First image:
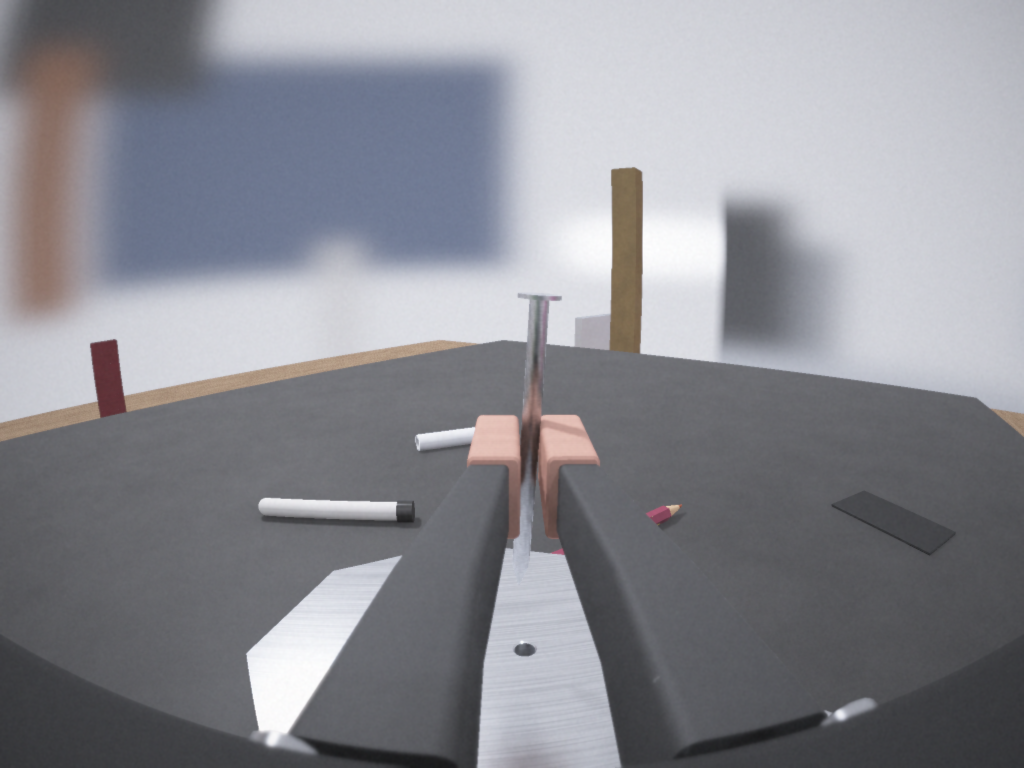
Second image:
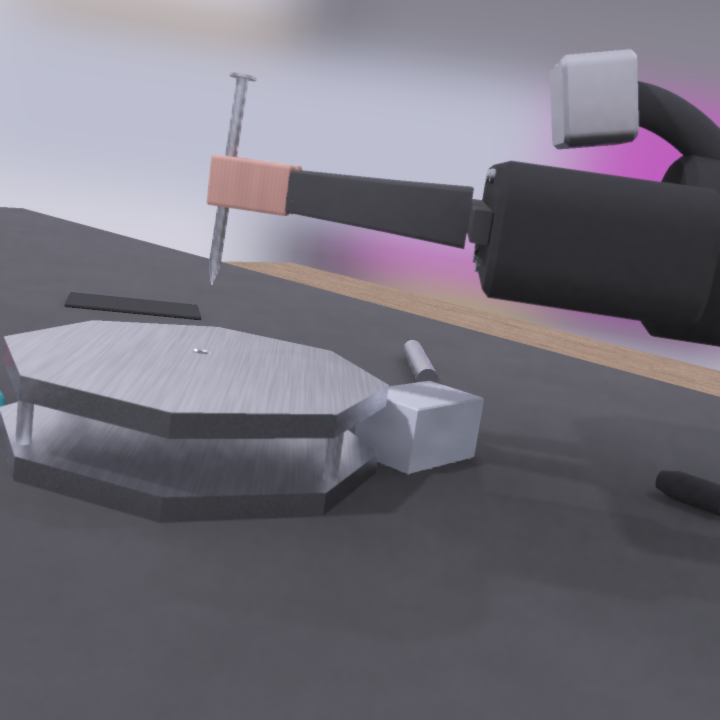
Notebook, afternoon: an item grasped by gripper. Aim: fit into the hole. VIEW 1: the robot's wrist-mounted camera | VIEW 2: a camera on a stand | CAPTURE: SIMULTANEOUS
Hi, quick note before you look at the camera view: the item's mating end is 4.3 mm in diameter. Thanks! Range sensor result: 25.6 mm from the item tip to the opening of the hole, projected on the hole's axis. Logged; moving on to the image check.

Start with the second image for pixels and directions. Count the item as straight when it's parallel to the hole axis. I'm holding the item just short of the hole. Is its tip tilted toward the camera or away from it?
Toward the camera.

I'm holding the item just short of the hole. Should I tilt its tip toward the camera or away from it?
Away from the camera.

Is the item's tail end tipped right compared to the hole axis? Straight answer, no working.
Yes

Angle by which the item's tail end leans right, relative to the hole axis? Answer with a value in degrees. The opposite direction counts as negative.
2.3

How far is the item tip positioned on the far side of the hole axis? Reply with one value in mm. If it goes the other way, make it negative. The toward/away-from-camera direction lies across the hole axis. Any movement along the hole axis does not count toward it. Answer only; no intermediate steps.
-2.2

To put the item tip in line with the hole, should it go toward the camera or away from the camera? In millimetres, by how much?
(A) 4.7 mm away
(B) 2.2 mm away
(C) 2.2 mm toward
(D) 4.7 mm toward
B
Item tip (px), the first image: [518, 584]
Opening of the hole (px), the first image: [524, 648]
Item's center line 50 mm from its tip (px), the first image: [532, 403]
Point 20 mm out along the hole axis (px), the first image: [525, 596]
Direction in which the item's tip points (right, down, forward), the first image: [-0.06, 0.97, 0.24]
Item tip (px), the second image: [211, 284]
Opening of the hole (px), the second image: [200, 351]
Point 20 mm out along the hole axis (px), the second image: [206, 298]
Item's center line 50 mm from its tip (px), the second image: [232, 145]
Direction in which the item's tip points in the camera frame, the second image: [-0.17, 0.97, 0.15]
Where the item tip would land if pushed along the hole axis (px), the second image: [204, 353]
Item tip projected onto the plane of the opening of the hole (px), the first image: [518, 652]

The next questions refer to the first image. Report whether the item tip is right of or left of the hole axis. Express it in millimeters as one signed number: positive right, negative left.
-1.9

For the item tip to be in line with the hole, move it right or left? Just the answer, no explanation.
Right

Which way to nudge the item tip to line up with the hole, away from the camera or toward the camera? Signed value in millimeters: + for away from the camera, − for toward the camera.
1.8

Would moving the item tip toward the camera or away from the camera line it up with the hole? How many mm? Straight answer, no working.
Away, 1.8 mm

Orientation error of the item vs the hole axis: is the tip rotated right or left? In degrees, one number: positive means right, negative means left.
-3.3
